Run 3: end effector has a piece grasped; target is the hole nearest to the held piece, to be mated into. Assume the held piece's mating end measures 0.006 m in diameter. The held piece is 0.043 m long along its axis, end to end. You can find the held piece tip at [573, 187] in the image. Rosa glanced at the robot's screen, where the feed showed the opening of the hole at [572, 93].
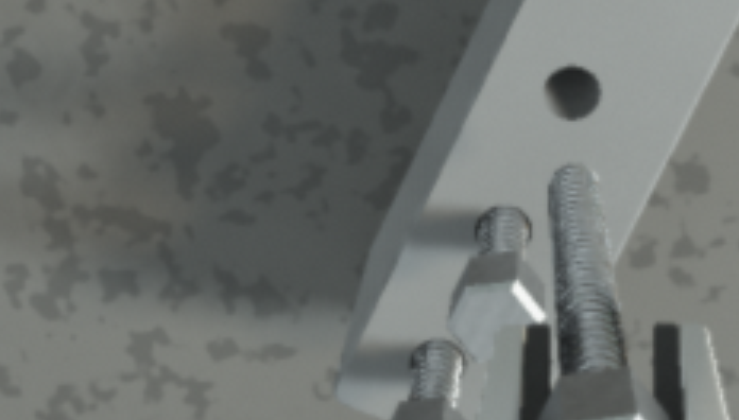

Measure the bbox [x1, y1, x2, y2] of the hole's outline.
[542, 65, 601, 120]

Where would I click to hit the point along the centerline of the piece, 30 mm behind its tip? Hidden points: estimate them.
[593, 363]

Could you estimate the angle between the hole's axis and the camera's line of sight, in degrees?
27°

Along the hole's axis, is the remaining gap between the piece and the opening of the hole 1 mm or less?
no

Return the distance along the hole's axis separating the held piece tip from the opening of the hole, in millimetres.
13 mm

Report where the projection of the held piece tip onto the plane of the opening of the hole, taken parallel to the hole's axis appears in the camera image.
[572, 126]

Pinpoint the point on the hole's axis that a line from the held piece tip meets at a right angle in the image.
[573, 150]

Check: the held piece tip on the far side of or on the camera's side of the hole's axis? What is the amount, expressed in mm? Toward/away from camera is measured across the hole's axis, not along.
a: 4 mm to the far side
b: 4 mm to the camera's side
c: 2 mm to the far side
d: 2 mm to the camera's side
a

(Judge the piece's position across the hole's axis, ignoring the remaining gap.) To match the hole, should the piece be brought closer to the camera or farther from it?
Closer

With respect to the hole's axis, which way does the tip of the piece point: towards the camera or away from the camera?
away

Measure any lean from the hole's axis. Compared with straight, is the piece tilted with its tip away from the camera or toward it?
It's tilted with its tip away from the camera.

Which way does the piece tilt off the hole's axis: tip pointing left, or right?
left
